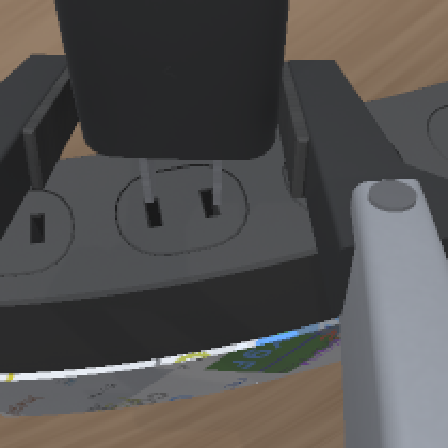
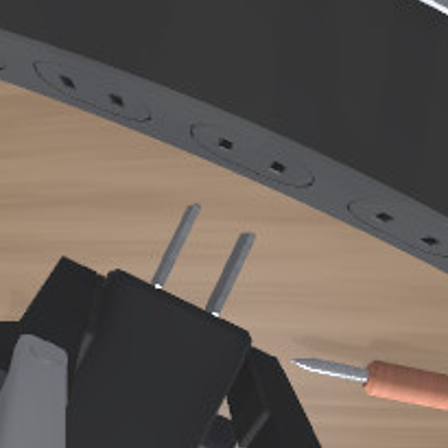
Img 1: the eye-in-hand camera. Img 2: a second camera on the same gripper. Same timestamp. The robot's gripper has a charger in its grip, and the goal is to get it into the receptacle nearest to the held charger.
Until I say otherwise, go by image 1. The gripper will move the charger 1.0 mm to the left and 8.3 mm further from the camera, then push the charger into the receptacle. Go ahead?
No. Swing the charger's back end 2° to the left, pivoting on its leading end. Turn it 14° anticlockwise, as seen from its back end. Then make that move, and guide it straight in.
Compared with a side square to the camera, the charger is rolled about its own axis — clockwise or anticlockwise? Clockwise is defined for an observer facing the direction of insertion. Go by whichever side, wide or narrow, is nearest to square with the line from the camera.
Clockwise
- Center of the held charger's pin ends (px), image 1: (184, 192)
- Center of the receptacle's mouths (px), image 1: (181, 207)
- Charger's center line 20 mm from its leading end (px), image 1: (179, 121)
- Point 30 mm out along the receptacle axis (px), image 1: (168, 116)
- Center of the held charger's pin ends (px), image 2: (222, 219)
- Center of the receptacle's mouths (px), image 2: (251, 156)
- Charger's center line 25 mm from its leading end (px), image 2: (168, 330)
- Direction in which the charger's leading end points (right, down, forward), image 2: [0.44, -0.90, 0.00]
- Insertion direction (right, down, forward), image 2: [0.40, -0.92, 0.00]
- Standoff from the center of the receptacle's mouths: 17.0 mm
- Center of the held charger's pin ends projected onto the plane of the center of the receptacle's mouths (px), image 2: (254, 146)
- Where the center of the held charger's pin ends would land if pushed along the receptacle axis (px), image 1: (190, 237)
